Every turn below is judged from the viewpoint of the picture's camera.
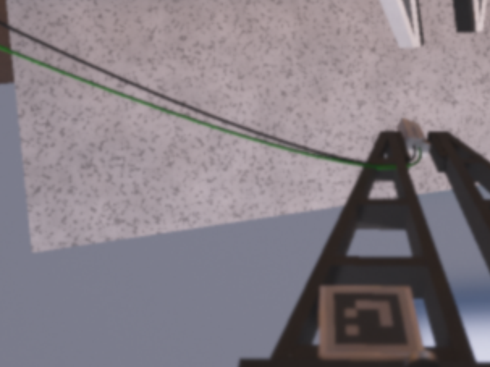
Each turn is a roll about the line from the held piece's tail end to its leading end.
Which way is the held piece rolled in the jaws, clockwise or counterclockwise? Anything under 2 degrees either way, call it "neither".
Clockwise
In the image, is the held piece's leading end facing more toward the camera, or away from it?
Away
